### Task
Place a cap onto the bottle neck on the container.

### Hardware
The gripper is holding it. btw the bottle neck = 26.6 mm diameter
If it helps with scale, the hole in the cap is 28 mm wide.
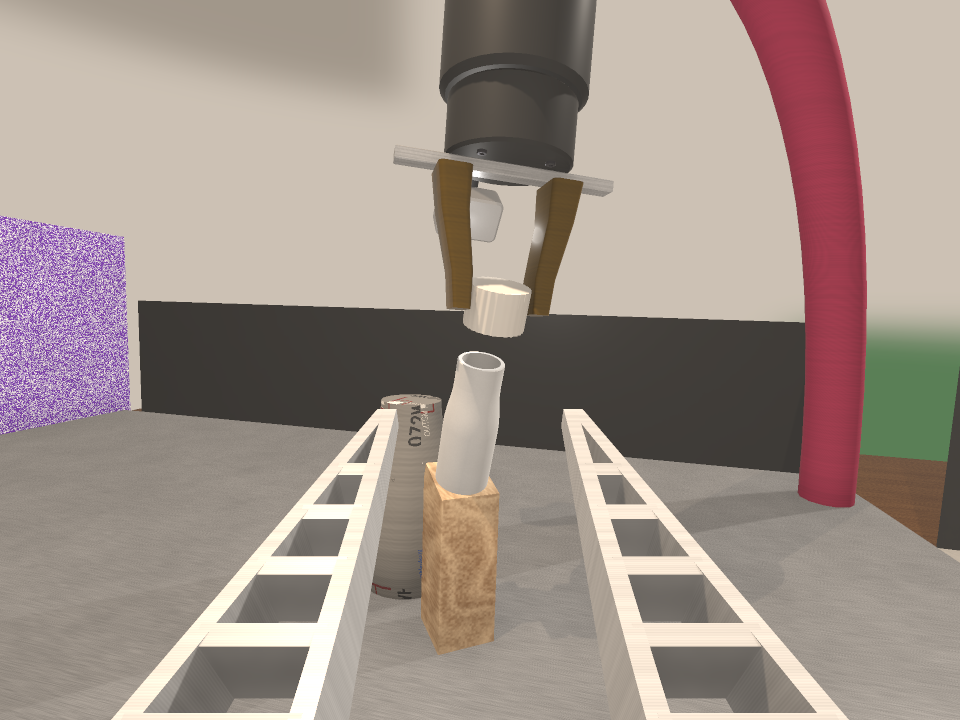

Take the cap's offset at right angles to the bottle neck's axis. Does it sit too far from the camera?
No.
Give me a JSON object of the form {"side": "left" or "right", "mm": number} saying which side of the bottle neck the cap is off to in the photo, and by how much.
{"side": "right", "mm": 2.9}
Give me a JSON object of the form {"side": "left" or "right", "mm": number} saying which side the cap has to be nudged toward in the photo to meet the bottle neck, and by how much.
{"side": "left", "mm": 2.9}
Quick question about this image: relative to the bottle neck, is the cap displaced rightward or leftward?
It's displaced rightward.
